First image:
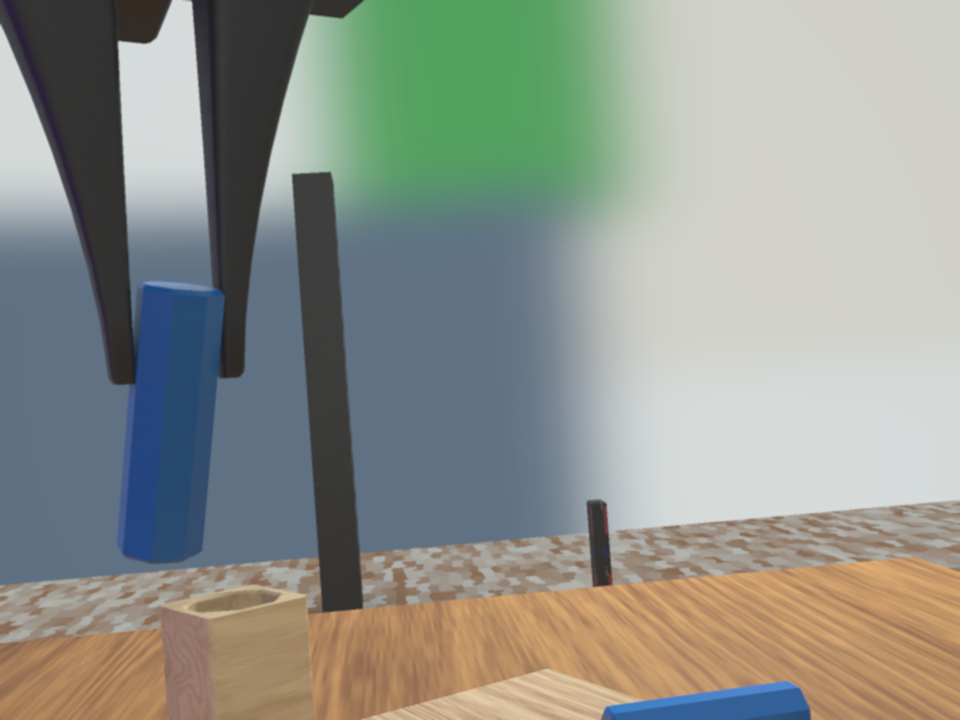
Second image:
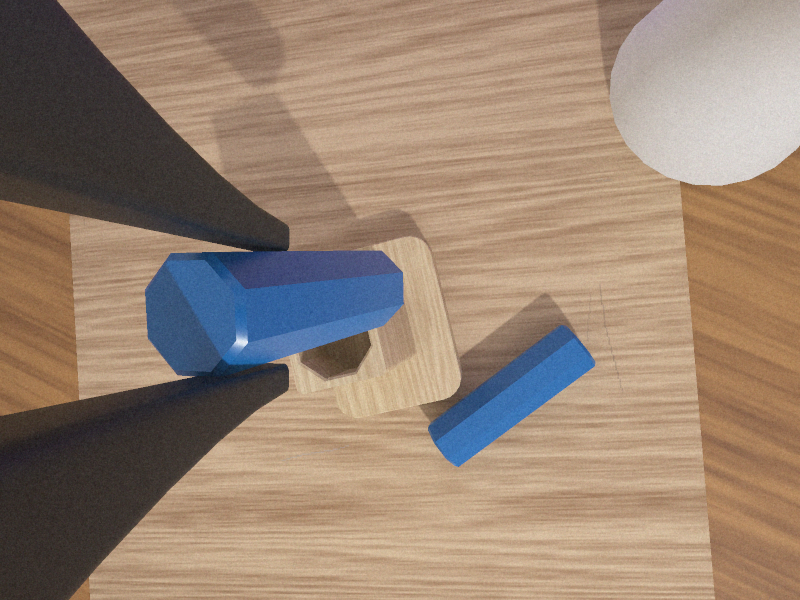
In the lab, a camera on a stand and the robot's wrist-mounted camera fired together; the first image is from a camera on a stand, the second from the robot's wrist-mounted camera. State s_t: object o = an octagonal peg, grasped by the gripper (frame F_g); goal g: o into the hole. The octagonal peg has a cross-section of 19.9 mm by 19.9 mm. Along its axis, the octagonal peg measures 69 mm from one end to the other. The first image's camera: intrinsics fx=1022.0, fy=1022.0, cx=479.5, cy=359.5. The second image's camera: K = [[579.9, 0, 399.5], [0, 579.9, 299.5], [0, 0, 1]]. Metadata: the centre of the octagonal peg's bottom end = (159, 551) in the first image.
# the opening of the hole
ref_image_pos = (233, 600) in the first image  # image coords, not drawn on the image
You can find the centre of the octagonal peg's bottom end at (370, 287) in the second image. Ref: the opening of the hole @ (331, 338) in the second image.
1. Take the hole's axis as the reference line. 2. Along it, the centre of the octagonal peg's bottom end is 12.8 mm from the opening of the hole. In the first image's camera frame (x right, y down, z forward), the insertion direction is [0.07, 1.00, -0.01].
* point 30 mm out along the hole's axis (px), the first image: (224, 482)
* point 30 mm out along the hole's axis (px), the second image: (297, 345)
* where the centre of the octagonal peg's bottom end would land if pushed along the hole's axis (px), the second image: (379, 289)
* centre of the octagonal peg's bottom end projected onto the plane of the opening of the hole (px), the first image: (162, 601)
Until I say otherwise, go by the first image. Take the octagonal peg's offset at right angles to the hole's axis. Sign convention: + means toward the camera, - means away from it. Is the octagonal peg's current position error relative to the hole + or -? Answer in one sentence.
The error is -.
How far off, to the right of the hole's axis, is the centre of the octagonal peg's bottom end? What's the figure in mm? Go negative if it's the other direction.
-17.2
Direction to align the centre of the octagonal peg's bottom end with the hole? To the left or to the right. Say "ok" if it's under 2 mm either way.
right
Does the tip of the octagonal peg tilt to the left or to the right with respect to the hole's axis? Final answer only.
left
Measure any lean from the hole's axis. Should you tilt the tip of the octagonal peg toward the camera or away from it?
toward
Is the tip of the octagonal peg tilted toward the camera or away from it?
away
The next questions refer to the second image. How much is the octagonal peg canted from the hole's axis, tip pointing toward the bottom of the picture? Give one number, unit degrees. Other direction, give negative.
-6
